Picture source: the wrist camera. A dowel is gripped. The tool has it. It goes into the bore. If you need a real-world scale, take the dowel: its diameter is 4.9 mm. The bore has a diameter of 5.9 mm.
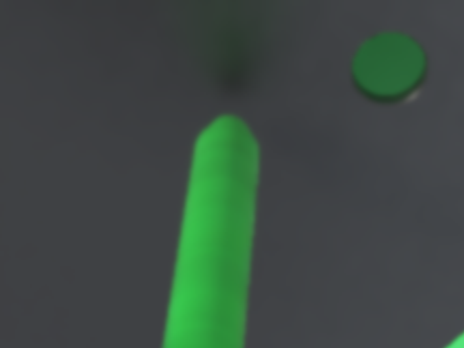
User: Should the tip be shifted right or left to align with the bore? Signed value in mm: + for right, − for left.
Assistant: 12.8

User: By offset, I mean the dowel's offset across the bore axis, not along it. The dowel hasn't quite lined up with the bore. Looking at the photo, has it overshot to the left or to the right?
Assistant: It has overshot to the left.

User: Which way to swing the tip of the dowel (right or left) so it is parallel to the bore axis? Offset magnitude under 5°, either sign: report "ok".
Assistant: ok

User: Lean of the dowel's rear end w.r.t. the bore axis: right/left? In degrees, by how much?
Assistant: 1° left

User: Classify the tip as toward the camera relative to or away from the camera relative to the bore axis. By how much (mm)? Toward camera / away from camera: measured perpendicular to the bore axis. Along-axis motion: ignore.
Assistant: 2.9 mm away
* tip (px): [229, 133]
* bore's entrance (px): [389, 70]
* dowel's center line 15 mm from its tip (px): [216, 244]
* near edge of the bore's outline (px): [391, 34]
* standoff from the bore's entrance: 4.0 mm
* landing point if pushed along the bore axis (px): [231, 107]
